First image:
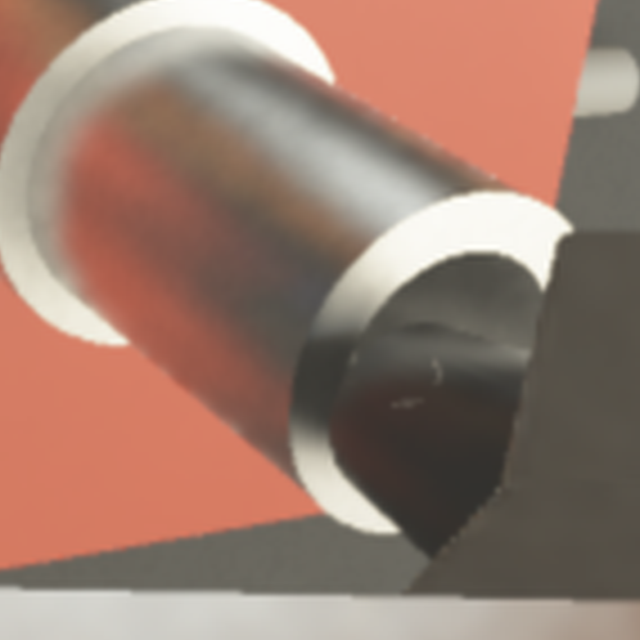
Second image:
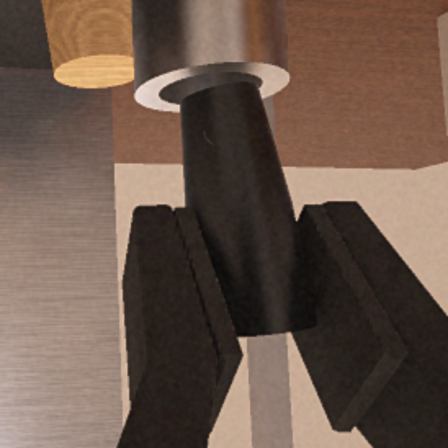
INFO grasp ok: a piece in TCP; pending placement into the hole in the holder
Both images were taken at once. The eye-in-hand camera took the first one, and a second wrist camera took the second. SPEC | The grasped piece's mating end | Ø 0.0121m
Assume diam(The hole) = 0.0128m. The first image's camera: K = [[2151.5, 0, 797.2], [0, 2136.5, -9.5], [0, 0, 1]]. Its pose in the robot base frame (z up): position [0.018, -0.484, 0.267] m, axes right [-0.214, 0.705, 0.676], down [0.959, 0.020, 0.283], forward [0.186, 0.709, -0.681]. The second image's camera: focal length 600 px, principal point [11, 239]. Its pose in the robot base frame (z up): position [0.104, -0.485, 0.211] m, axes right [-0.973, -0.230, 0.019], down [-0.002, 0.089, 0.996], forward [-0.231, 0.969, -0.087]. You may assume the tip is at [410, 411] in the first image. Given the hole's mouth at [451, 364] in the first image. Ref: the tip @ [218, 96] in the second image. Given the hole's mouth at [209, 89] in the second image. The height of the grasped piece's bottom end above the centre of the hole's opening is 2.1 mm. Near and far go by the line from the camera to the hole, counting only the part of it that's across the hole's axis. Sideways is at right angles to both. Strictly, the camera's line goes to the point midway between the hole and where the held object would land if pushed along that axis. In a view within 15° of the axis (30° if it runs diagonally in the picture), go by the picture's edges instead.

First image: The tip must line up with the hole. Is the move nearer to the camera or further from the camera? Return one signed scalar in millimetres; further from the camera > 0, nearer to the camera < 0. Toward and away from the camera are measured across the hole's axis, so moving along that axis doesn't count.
2.4
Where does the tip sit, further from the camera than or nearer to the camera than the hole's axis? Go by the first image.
Nearer
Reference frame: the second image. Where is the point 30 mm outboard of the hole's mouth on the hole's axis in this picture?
[220, 324]
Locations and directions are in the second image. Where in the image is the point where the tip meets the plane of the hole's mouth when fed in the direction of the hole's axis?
[217, 79]
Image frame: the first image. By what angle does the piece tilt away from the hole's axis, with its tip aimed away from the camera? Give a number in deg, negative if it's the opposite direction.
5.0
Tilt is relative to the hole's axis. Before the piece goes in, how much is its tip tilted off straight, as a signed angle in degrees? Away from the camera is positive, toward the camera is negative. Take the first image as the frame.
+5.0°
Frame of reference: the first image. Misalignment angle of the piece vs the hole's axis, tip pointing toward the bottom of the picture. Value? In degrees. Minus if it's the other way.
4.0
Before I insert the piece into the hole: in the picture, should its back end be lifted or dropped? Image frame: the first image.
Dropped
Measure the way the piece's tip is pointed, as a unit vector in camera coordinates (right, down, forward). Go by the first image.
[-0.67, -0.18, 0.72]
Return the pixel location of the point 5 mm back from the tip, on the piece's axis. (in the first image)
[466, 444]
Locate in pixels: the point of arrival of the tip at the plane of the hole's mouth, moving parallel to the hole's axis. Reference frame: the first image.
[387, 393]
